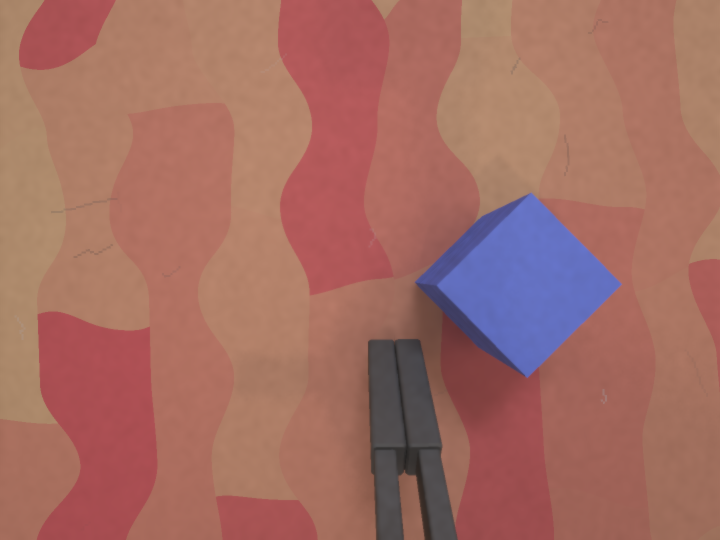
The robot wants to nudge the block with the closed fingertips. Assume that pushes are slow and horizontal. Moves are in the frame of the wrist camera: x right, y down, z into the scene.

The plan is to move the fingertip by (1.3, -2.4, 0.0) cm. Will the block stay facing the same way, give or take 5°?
No

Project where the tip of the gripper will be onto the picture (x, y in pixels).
(434, 276)

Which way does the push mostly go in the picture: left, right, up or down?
up
